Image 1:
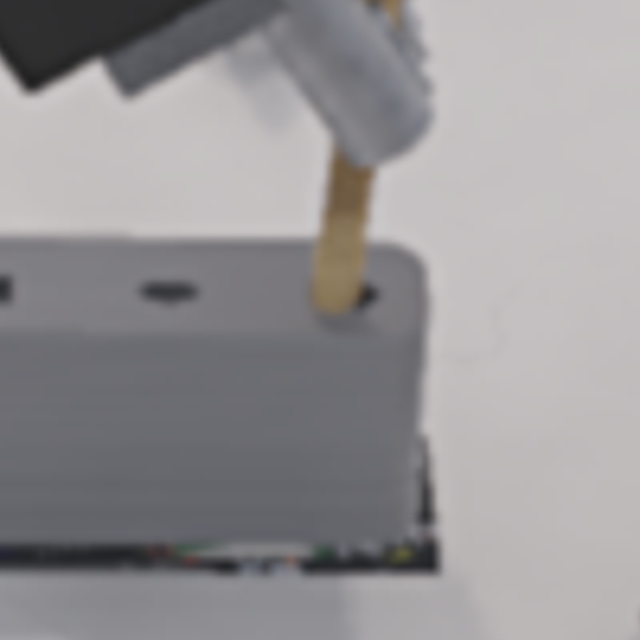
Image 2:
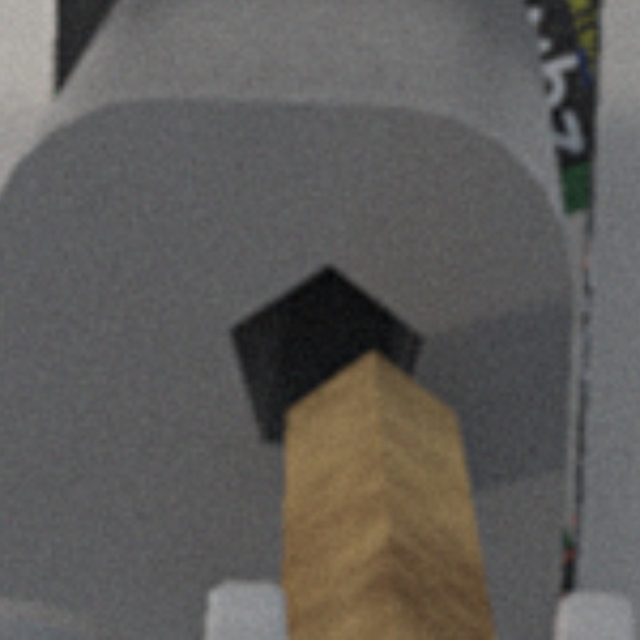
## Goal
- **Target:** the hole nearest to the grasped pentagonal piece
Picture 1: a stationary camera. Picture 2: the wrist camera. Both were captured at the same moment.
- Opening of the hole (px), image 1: [352, 294]
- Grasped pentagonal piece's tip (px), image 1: [332, 299]
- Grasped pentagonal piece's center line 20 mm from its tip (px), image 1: [348, 180]
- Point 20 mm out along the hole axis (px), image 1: [359, 171]
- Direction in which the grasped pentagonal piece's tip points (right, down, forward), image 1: [-0.11, 0.82, 0.57]
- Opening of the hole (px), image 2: [325, 365]
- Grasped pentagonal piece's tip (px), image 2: [371, 439]
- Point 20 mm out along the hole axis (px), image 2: [293, 589]
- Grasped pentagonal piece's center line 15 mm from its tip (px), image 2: [381, 584]
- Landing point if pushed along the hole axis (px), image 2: [371, 435]
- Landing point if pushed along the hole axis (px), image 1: [332, 301]
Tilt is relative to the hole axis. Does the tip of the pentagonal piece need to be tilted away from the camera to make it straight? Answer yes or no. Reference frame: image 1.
no
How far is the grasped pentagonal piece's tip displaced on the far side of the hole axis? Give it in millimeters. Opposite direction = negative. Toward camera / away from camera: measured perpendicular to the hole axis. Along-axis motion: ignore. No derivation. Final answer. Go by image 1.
-2.2
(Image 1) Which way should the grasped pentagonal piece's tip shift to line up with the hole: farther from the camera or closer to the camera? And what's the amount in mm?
Farther, 2.2 mm
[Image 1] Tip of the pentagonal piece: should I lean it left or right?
Right.
